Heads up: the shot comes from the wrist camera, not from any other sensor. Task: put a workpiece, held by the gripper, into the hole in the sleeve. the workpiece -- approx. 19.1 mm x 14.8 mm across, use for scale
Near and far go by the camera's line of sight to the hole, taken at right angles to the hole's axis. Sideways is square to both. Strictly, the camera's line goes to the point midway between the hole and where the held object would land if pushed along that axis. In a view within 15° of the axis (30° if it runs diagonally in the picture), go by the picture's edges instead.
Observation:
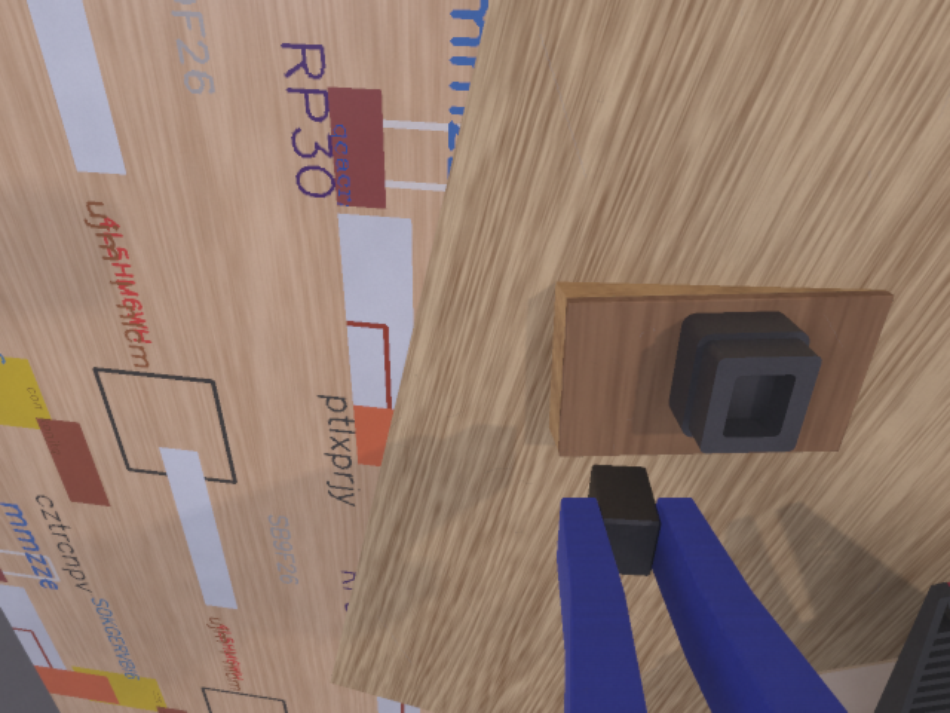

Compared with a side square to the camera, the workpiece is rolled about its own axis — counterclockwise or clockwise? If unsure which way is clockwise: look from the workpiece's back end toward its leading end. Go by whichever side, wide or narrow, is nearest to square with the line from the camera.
clockwise

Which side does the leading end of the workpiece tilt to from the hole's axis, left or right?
right

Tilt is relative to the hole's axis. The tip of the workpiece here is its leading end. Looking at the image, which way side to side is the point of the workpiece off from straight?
Right

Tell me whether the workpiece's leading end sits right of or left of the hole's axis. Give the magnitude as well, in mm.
left, 45.1 mm

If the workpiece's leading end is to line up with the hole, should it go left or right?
right

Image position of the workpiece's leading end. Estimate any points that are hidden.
x=614, y=490

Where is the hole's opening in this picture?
x=758, y=407

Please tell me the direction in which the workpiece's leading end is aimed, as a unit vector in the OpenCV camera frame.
[0.08, -0.48, 0.87]

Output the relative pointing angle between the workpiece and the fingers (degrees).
7°

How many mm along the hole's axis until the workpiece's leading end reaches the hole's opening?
8.8 mm

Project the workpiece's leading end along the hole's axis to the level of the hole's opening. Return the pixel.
x=608, y=469

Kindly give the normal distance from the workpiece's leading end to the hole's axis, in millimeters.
45.1 mm
